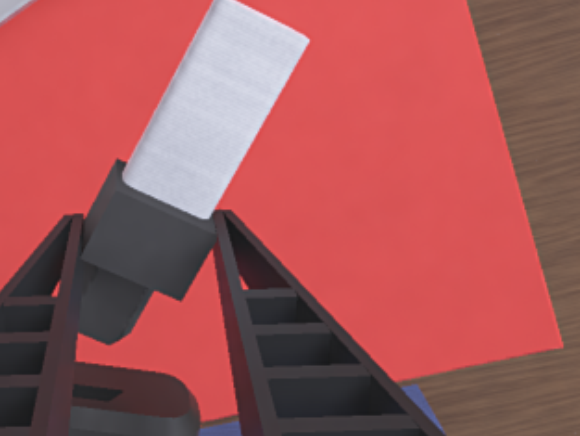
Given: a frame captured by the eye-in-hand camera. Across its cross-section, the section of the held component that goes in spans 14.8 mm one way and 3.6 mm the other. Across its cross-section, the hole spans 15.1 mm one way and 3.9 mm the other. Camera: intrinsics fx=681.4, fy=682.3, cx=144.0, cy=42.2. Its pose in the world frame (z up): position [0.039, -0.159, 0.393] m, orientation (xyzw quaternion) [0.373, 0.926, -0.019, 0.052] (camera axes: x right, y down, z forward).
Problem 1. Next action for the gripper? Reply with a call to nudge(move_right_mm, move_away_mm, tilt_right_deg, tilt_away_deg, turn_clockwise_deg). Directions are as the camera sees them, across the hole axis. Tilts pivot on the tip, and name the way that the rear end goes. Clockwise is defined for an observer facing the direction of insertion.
nudge(0.2, -5.7, -17, 6, 2)
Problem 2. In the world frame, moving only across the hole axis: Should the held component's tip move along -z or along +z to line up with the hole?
+z
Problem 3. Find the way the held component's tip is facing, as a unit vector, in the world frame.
[0.94, 0.31, -0.14]
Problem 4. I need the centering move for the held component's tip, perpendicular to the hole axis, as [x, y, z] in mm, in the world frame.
[-0.2, 1.0, 5.7]
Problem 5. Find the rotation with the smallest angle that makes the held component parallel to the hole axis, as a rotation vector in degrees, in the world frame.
[4, -3, 18]
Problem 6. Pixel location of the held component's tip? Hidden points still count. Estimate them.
x=90, y=333
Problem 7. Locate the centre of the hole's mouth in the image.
x=81, y=391
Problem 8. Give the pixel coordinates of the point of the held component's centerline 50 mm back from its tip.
x=214, y=106
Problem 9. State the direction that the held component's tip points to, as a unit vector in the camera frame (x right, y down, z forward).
[-0.45, 0.87, 0.19]
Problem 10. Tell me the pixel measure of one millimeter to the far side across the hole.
3.4
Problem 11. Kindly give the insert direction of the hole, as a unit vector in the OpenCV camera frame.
[-0.16, 0.98, 0.10]
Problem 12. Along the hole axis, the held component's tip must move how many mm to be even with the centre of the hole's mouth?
8.0 mm
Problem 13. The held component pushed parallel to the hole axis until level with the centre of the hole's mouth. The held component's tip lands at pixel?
x=83, y=373
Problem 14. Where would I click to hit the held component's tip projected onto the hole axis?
x=88, y=349
